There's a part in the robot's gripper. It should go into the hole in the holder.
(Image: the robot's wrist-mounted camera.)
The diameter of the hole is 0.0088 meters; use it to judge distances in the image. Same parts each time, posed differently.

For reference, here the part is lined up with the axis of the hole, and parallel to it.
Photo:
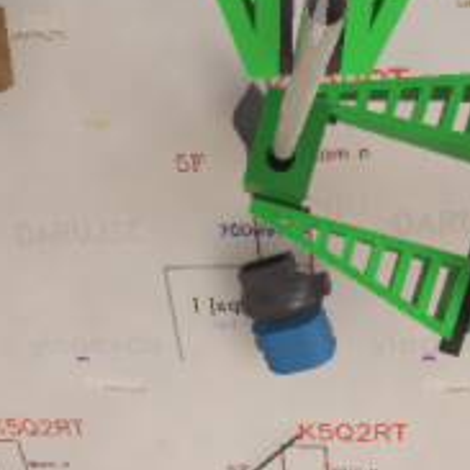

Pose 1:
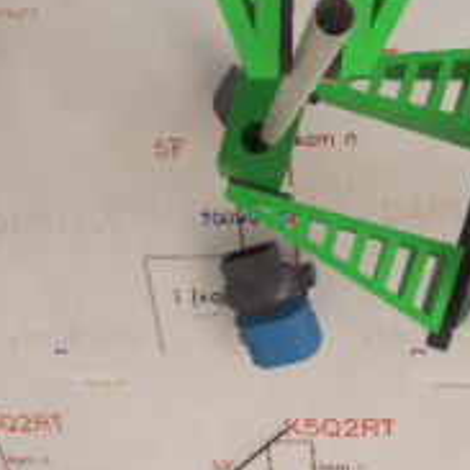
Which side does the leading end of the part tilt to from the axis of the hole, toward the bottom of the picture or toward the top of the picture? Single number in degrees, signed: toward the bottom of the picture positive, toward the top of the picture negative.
-2
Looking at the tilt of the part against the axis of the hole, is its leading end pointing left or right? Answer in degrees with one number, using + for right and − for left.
-1
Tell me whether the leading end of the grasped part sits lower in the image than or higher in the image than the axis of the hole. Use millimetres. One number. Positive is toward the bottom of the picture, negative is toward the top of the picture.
-0.6
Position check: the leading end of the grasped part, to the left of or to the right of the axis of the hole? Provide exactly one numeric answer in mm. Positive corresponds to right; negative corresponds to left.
4.0
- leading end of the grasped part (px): (271, 134)
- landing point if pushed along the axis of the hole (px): (270, 135)
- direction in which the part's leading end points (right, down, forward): [-0.06, -0.19, 0.98]

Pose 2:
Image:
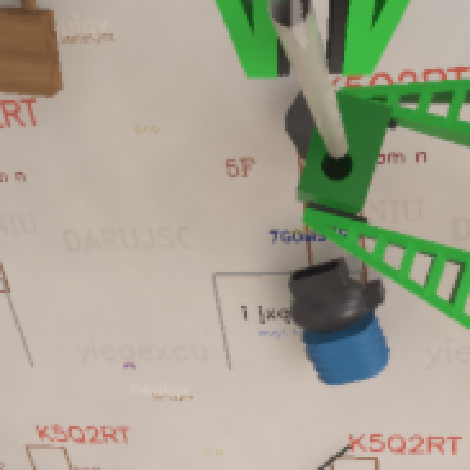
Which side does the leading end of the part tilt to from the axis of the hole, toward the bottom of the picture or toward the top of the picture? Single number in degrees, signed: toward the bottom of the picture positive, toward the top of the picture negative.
0
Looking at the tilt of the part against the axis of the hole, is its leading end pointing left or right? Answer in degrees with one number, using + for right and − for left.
5
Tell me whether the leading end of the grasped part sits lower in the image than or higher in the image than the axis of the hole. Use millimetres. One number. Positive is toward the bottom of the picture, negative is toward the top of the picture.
-4.2
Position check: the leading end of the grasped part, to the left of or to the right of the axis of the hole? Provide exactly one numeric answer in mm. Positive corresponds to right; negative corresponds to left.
-0.1
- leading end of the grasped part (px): (337, 147)
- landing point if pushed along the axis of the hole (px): (336, 149)
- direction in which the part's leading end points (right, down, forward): [0.13, -0.16, 0.98]

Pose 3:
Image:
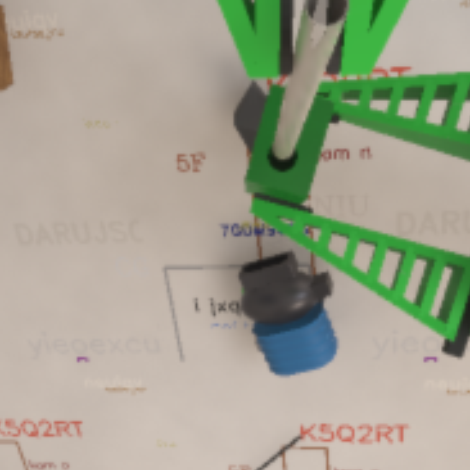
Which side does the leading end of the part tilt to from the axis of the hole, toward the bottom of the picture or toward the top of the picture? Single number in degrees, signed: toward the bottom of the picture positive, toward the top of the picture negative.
0
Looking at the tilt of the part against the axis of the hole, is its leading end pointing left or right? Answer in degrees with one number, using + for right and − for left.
0
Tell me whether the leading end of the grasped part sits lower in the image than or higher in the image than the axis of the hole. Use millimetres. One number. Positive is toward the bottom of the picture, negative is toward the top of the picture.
-0.1
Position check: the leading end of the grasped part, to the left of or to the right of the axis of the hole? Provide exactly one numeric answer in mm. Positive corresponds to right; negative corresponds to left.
-0.5
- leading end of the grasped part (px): (283, 148)
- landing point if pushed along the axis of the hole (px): (280, 156)
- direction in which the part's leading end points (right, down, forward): [-0.03, -0.16, 0.99]

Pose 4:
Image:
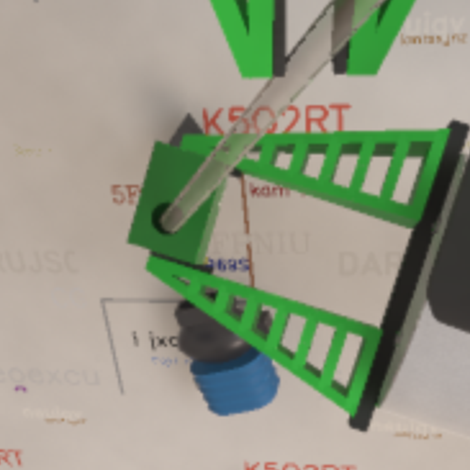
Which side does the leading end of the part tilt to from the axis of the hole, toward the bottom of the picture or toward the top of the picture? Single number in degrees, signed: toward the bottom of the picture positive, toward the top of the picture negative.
12
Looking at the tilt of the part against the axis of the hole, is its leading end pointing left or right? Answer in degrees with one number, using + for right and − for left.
-18
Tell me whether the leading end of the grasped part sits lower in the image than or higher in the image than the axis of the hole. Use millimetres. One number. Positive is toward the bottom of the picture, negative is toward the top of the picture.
1.0
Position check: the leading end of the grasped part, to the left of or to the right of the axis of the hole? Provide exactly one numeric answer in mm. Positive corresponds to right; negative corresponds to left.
1.3
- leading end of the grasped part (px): (171, 222)
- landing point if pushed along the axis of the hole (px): (172, 222)
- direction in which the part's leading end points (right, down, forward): [-0.33, 0.06, 0.94]

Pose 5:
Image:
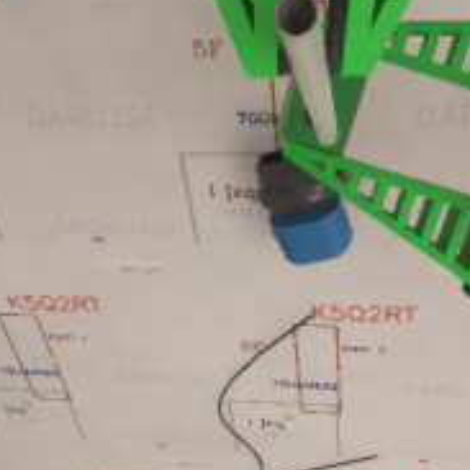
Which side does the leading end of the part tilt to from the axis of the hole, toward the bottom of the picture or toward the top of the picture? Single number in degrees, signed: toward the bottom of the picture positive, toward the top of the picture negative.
11
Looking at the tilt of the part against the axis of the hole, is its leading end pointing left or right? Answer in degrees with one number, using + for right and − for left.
8
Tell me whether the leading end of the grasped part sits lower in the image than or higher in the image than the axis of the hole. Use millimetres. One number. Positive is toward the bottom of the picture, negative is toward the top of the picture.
4.1
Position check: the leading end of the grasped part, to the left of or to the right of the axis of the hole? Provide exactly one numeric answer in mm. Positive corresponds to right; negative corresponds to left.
0.2
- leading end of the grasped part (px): (327, 135)
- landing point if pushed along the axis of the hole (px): (319, 129)
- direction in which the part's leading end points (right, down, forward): [0.10, -0.19, 0.98]

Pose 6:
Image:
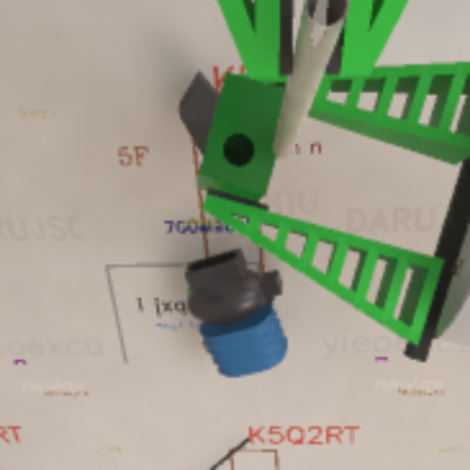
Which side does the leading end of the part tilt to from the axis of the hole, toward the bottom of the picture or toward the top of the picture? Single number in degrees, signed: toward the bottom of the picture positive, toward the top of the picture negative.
0
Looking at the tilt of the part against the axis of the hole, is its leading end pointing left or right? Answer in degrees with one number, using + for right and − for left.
4
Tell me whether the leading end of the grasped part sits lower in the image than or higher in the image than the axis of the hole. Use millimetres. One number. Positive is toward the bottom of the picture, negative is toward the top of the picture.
-0.3
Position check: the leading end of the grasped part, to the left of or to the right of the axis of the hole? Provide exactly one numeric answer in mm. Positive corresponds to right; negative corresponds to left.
11.9
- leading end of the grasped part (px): (283, 148)
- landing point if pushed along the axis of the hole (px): (282, 149)
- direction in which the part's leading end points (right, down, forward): [-0.03, -0.16, 0.99]

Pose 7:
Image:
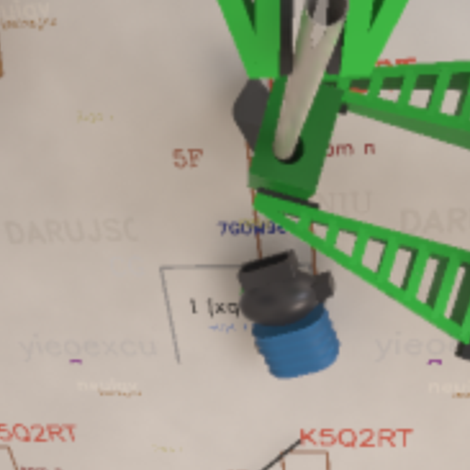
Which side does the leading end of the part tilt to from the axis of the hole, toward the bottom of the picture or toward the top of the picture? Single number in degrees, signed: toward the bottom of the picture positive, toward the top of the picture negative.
0
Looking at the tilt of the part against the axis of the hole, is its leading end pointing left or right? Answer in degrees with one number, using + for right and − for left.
0
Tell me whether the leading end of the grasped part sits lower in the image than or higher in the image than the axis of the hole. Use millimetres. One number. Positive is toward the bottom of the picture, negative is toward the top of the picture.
0.2
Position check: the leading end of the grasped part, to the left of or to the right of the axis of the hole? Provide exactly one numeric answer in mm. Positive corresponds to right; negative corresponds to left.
-1.5
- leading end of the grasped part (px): (283, 148)
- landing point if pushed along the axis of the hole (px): (282, 148)
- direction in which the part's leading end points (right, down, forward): [-0.03, -0.16, 0.99]
